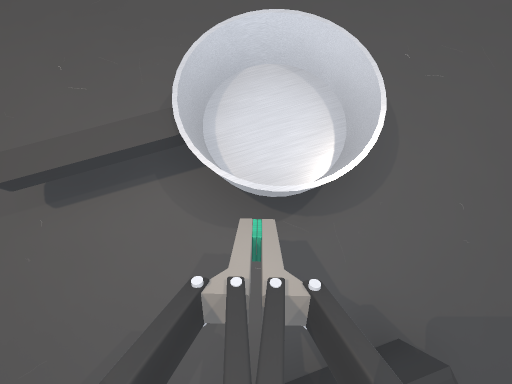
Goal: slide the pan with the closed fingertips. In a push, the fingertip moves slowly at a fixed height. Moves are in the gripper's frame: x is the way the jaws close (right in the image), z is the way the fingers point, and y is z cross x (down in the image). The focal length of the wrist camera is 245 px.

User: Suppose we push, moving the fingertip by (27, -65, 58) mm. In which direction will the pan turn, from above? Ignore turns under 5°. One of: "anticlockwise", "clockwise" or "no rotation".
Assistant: anticlockwise

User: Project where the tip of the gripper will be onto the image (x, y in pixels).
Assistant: (299, 104)

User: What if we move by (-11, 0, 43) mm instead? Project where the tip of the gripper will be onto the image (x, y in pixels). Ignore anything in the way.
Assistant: (242, 197)

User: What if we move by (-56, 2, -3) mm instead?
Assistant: (161, 233)
